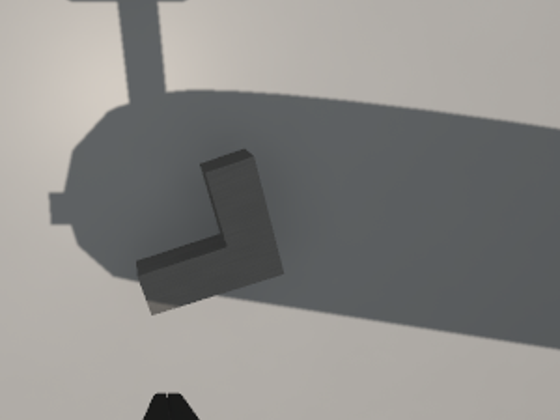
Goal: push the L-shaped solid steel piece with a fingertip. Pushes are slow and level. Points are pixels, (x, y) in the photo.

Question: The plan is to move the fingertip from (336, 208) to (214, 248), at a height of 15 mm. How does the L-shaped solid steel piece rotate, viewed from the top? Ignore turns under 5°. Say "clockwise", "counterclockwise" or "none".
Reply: none
